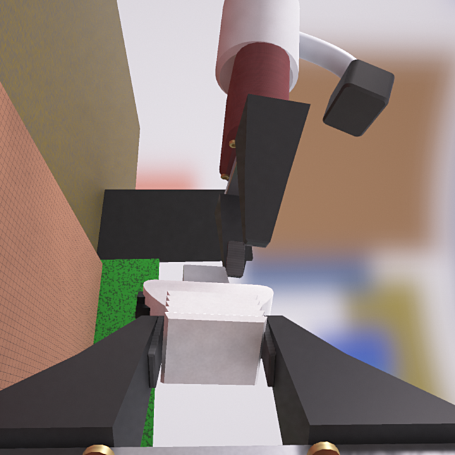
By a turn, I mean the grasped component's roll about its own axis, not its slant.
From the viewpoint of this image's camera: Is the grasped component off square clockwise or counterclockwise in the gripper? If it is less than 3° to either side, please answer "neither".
clockwise

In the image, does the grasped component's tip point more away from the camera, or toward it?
away
